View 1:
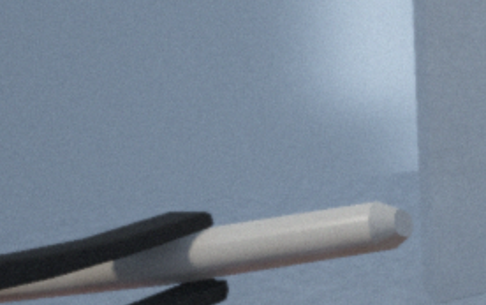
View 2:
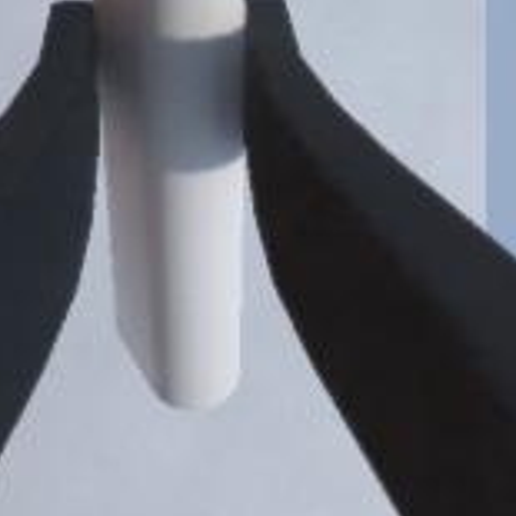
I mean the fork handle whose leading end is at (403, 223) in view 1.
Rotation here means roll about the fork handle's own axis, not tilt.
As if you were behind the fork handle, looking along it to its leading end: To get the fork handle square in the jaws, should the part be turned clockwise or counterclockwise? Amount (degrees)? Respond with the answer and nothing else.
Clockwise, 26°

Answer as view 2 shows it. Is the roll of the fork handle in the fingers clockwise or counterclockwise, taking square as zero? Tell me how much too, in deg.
Counterclockwise, 26°

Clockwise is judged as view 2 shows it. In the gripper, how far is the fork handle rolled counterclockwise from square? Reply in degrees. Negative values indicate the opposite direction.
26
